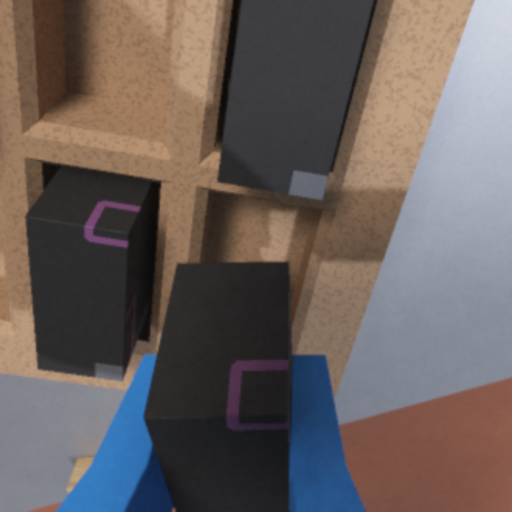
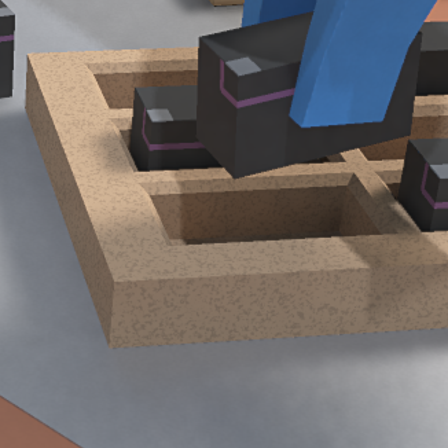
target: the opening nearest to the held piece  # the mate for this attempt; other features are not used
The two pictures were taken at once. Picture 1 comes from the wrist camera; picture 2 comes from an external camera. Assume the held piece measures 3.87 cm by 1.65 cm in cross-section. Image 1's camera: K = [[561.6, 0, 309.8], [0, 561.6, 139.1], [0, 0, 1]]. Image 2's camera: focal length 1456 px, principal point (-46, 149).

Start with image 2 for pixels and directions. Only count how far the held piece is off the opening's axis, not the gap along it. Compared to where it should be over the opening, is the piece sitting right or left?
right
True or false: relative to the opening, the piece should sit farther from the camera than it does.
False
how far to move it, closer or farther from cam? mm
closer, 2.1 mm
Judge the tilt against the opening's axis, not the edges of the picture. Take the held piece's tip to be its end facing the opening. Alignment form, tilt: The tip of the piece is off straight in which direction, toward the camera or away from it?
The tip is off straight by 5° away from the camera.
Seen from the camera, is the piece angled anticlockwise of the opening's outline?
Yes
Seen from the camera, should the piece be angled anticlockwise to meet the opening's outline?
No
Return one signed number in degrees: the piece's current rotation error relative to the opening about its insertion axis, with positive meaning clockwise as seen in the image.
-11
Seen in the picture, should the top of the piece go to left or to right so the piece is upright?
right
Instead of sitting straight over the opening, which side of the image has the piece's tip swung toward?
Right
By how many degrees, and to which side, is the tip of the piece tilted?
3° to the right
